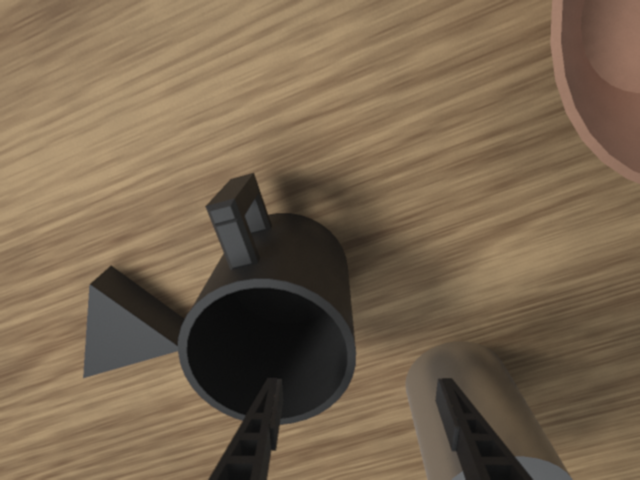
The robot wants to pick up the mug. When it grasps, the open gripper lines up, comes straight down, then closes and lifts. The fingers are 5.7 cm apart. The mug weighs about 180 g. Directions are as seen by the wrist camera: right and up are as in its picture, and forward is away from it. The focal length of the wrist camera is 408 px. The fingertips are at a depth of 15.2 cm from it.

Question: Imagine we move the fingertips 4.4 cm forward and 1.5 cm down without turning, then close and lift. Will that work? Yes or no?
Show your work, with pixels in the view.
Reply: Open fingertips: (290, 386) and (409, 386)
Their height above the table: 5.7 cm
Way in: a finger hits the mug at (285, 417).
Answer: No
